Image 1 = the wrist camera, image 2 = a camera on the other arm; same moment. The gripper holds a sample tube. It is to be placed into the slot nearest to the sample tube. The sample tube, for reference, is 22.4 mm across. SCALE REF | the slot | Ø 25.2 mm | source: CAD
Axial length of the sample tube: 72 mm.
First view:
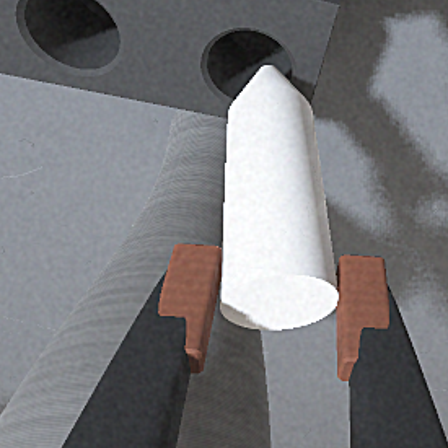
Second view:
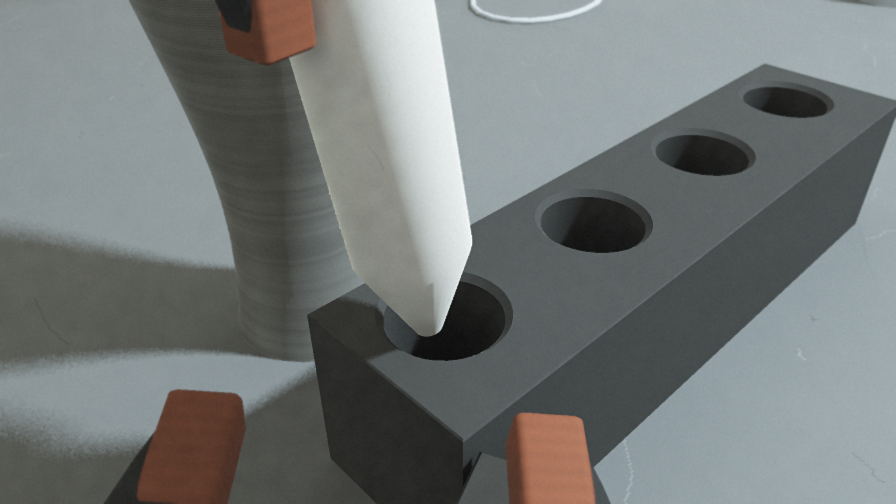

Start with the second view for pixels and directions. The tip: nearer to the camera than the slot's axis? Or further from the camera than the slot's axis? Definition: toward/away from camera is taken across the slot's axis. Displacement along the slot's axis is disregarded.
Nearer

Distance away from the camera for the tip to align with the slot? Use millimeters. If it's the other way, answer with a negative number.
4.8

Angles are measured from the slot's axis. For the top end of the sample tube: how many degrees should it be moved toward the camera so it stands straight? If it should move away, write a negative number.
-2.6°

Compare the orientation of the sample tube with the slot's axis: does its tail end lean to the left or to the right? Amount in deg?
7.8 degrees left

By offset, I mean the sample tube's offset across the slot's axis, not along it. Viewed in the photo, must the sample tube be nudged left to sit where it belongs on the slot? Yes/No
No

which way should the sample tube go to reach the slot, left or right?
right
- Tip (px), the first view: (268, 72)
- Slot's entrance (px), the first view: (249, 71)
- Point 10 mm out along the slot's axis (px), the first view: (244, 91)
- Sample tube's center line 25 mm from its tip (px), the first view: (271, 131)
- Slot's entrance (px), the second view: (443, 312)
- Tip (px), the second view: (428, 326)
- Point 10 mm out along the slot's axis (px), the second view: (443, 273)
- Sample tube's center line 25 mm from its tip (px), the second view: (405, 226)
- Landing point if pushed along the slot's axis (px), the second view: (428, 328)
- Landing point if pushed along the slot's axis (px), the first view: (268, 71)
